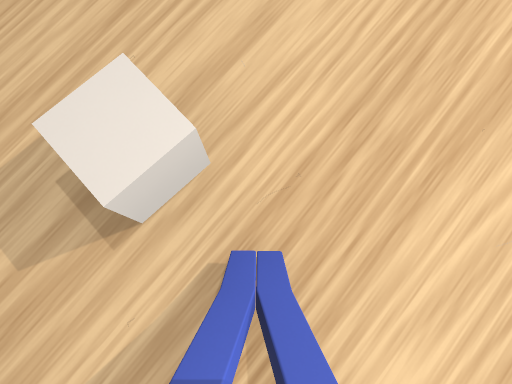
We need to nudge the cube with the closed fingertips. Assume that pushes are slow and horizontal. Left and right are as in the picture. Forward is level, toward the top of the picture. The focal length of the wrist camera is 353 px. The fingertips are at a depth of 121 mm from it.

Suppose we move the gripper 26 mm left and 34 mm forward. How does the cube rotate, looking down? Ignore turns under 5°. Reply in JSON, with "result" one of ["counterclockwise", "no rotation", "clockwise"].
{"result": "counterclockwise"}

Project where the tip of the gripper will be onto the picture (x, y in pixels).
(185, 165)

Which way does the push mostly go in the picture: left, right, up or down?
up
